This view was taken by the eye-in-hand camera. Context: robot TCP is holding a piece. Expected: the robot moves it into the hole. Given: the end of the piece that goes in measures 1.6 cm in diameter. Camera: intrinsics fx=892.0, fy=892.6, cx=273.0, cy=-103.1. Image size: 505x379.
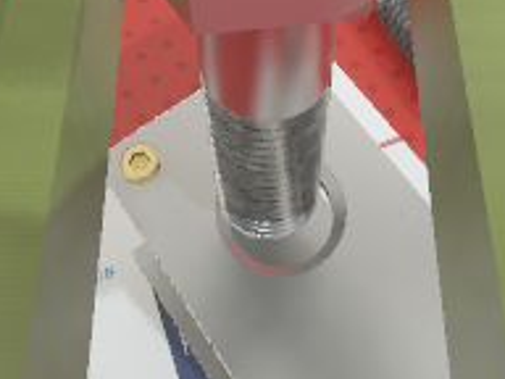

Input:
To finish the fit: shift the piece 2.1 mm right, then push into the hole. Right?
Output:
Yes. It's already straight, so go ahead.
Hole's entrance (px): (281, 208)
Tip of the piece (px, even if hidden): (267, 189)
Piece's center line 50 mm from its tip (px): (266, 23)
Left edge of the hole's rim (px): (227, 207)
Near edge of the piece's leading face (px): (266, 238)
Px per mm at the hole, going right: 6.3
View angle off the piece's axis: 20°
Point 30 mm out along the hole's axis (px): (283, 130)
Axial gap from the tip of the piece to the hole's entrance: 7.8 mm
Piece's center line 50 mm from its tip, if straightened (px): (266, 23)
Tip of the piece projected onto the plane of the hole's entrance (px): (267, 207)
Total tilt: 0°
